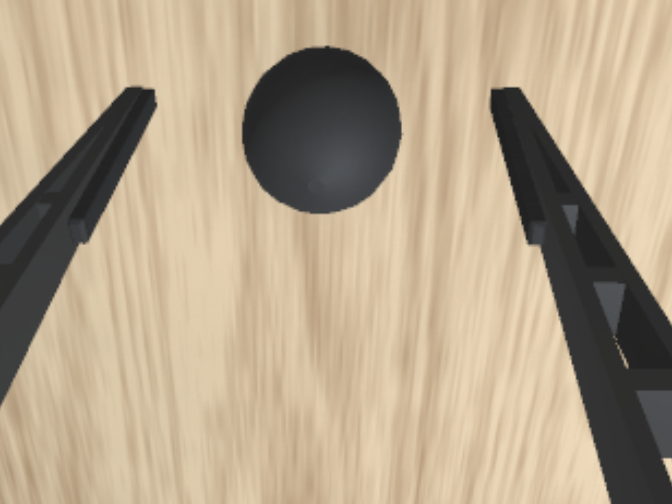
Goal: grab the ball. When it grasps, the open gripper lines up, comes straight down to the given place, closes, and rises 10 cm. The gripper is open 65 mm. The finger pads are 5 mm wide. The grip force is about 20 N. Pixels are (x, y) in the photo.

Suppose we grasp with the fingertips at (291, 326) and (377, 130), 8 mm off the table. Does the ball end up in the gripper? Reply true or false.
false
